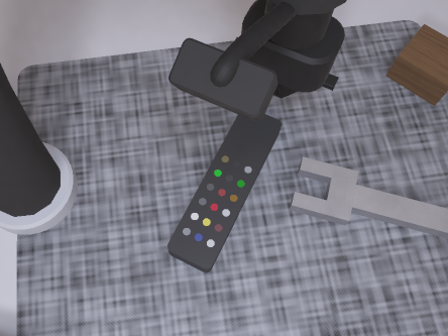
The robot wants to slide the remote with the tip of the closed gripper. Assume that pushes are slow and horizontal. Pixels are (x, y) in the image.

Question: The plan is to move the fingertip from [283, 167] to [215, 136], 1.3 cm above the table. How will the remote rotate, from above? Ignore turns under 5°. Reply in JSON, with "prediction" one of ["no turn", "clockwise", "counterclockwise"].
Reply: {"prediction": "counterclockwise"}
